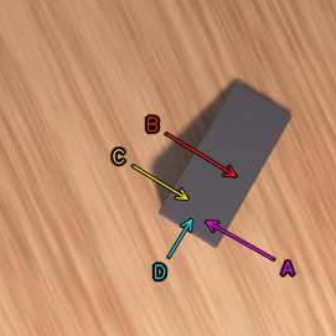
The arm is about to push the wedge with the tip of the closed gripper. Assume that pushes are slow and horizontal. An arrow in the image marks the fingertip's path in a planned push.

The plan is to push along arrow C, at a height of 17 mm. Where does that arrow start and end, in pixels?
From [133, 165] to [186, 198]

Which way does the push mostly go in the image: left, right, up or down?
right

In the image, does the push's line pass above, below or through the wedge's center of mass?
Below it

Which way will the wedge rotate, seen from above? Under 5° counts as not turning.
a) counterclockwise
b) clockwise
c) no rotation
a
